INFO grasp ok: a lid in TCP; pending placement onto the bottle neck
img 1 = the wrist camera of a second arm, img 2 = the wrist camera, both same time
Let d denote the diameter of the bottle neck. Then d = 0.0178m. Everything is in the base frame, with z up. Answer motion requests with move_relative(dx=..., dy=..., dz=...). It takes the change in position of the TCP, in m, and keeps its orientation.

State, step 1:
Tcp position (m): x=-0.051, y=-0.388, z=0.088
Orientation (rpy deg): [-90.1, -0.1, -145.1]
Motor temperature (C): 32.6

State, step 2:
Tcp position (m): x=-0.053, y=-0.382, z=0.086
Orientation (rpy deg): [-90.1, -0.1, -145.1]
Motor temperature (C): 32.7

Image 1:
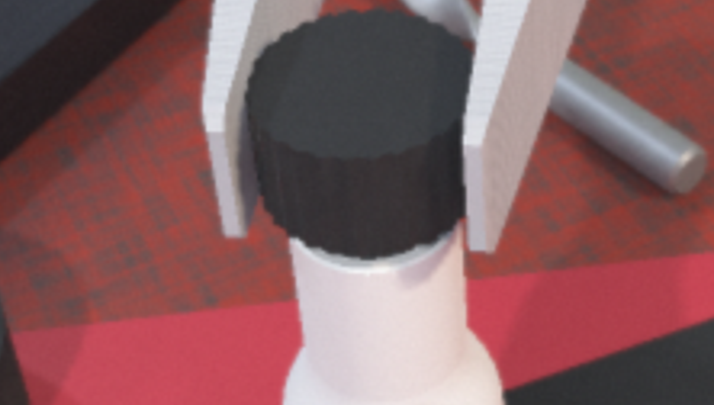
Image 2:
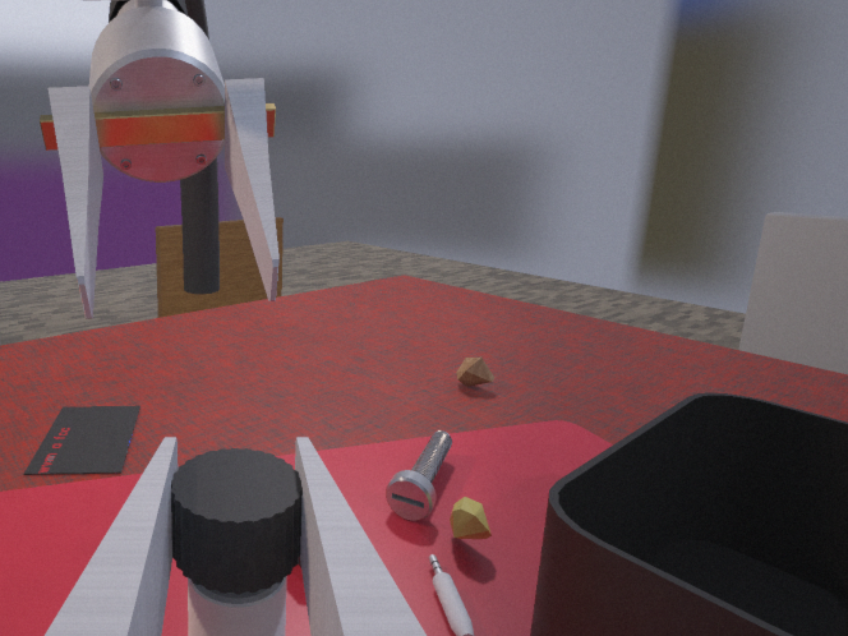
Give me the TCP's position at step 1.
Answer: x=-0.051, y=-0.388, z=0.088
